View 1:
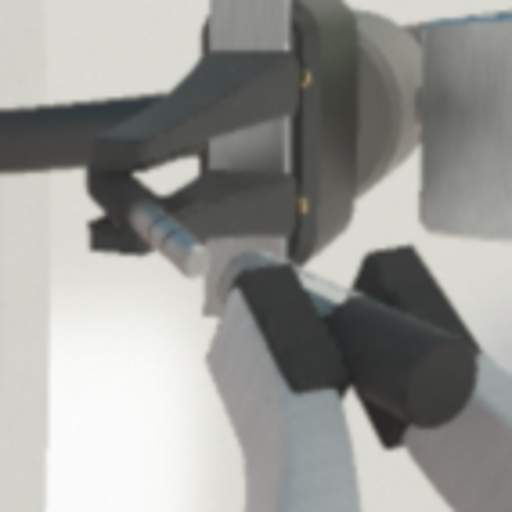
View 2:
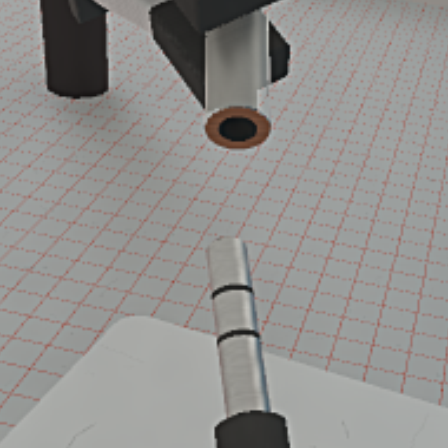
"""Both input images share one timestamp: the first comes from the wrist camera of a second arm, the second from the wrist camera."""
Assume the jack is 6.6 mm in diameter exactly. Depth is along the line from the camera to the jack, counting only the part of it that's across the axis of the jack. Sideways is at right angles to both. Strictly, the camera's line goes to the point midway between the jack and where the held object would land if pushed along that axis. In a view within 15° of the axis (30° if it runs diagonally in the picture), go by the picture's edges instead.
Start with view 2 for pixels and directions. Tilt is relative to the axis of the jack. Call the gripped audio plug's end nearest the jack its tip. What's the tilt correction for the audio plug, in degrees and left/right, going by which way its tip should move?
7° right
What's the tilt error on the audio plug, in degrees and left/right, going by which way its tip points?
7° left
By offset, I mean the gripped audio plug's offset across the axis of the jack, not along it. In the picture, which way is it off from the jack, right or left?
left
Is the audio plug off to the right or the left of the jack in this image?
The left
